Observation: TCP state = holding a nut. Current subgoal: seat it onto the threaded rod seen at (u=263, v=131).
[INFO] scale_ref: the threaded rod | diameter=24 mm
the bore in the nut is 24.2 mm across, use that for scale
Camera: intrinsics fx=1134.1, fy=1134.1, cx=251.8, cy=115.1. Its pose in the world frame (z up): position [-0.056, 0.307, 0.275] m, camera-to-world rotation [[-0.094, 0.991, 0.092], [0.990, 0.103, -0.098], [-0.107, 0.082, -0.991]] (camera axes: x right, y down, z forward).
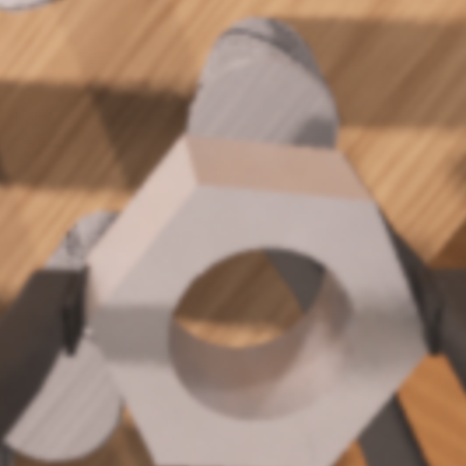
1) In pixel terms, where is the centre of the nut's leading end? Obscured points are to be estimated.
(242, 269)
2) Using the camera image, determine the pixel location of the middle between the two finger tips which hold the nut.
(252, 287)
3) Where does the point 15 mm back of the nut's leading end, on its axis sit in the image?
(257, 316)
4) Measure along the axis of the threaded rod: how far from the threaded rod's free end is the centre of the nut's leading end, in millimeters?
Unclear from nearly end-on: roughly 0 to 17 mm. A look from the side would settle it.
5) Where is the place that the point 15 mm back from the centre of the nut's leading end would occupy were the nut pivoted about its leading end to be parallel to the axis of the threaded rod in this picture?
(241, 304)
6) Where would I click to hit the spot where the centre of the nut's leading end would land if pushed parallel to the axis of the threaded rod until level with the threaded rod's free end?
(243, 240)
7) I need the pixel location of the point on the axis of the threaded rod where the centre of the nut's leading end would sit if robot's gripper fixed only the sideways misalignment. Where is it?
(264, 150)
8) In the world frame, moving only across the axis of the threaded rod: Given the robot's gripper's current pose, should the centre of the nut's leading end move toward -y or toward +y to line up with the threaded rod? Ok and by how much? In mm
1.6 mm +y
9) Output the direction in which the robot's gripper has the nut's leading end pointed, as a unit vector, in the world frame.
[-0.18, -0.26, -0.95]
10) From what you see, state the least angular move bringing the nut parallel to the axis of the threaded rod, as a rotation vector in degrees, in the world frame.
[9, -6, 0]
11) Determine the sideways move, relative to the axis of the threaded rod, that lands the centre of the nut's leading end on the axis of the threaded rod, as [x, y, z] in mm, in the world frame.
[-17.6, 1.6, 1.1]
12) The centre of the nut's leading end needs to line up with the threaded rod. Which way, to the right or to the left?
Right
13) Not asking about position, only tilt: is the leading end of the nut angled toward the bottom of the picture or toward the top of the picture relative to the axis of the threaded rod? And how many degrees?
7 deg up
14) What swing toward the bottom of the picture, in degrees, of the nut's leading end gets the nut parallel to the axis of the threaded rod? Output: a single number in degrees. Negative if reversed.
+7
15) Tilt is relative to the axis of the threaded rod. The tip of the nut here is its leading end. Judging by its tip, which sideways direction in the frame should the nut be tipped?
Right
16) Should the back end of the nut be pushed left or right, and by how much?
Left, 8°
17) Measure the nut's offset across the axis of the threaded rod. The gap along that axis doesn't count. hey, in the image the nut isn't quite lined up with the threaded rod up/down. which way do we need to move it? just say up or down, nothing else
up
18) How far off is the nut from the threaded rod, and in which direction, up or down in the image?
17.4 mm down
